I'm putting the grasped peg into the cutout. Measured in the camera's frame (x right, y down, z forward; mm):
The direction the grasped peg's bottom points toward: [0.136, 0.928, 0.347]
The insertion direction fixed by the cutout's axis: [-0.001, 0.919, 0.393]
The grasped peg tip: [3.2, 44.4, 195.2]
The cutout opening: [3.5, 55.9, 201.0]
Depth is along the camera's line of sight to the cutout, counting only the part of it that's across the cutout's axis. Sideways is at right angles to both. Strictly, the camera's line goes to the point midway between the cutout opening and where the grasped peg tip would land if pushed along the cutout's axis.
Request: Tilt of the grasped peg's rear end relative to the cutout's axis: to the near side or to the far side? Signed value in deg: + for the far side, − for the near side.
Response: +2.5

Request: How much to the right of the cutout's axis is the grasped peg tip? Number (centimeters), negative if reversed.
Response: 0.0

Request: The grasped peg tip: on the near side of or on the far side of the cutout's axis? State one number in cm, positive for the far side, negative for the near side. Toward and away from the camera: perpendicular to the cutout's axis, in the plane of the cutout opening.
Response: -0.1

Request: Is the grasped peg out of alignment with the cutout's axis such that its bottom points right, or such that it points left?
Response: Right
